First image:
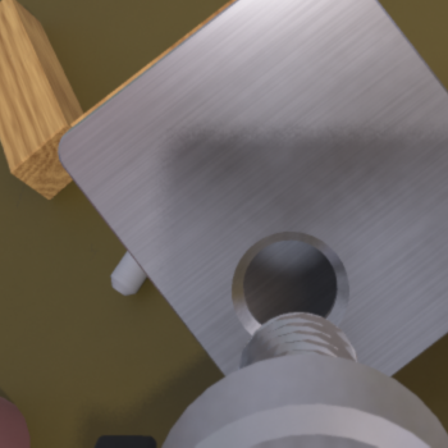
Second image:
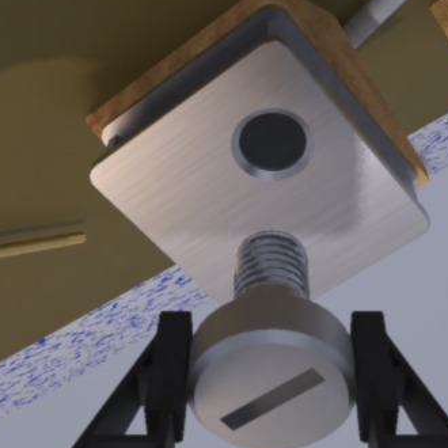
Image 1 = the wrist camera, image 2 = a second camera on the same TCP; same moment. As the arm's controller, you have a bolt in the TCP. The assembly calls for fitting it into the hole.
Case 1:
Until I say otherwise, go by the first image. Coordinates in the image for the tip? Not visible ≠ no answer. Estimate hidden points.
[298, 370]
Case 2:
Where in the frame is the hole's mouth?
[290, 290]
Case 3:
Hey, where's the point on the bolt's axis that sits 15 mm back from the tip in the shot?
[302, 431]
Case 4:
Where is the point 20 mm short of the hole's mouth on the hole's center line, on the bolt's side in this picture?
[292, 337]
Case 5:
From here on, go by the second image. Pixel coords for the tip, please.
[271, 258]
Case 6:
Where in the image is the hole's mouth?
[272, 145]
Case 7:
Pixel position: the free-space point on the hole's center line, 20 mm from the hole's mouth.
[272, 188]
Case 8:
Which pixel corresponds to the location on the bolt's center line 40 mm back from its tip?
[271, 396]
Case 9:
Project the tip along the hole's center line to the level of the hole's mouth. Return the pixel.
[271, 160]
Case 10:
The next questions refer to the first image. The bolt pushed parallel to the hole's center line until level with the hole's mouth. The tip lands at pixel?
[292, 266]
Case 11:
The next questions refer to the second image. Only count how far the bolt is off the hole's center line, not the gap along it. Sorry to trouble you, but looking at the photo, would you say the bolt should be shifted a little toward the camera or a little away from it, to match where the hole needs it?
toward
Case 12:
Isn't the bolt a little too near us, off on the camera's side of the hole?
No
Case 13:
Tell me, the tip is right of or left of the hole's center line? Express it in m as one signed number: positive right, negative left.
0.000
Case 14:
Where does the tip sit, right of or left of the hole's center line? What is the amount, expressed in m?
0.000 m
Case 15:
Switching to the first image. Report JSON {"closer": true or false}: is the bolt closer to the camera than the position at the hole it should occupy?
{"closer": true}
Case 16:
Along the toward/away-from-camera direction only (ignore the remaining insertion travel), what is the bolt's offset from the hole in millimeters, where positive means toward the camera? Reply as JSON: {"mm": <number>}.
{"mm": 4}
